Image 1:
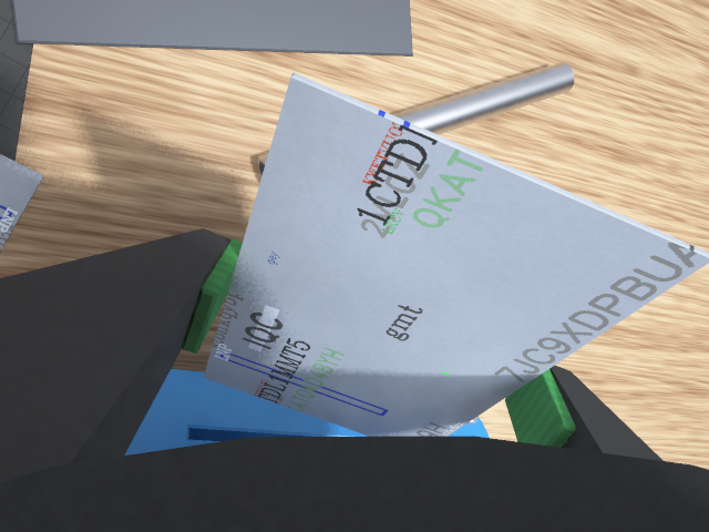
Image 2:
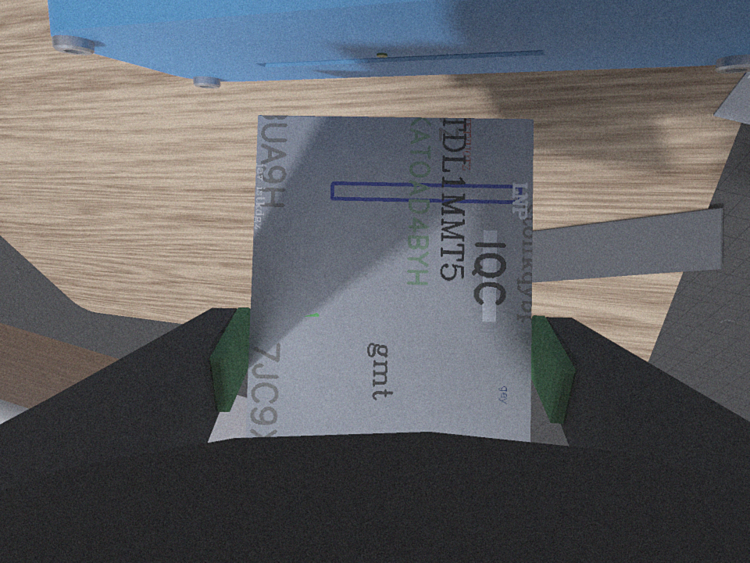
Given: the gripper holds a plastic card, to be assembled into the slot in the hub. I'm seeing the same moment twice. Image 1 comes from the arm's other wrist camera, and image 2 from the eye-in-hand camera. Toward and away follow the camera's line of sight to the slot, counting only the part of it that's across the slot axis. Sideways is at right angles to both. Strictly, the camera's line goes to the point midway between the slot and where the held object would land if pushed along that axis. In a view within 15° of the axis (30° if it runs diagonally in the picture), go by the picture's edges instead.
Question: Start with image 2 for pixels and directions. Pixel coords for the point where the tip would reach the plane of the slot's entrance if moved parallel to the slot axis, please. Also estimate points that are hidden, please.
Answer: (396, 59)

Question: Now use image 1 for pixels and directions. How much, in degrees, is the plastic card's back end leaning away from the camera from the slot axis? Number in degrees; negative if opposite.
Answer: -15

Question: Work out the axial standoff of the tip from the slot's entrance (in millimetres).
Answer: 11 mm

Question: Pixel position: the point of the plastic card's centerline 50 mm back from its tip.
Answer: (395, 315)

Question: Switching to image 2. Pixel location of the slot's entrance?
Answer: (389, 59)

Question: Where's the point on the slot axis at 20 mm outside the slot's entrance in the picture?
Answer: (385, 165)

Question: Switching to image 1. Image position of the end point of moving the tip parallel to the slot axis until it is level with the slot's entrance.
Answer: (300, 439)

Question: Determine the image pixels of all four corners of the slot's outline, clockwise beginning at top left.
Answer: (189, 426), (405, 441), (408, 452), (188, 438)

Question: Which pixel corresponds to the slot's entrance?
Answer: (306, 440)

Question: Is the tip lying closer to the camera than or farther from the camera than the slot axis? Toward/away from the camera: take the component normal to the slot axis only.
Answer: closer

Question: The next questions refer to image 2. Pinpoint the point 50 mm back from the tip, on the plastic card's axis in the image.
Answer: (388, 373)

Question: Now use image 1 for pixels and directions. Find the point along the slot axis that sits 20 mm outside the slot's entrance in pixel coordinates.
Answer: (334, 393)

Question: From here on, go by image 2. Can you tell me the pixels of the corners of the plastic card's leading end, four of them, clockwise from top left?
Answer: (264, 114), (526, 118), (525, 120), (265, 116)

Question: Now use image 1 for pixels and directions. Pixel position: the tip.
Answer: (315, 415)

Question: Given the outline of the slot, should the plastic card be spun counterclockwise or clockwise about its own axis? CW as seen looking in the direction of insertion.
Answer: counterclockwise

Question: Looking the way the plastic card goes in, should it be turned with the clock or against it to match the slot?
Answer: Against it

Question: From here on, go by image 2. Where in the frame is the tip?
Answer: (394, 117)

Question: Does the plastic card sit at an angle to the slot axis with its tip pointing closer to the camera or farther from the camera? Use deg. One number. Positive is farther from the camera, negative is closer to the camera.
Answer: 15

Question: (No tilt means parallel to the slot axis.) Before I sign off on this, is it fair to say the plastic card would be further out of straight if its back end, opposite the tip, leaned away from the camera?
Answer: No
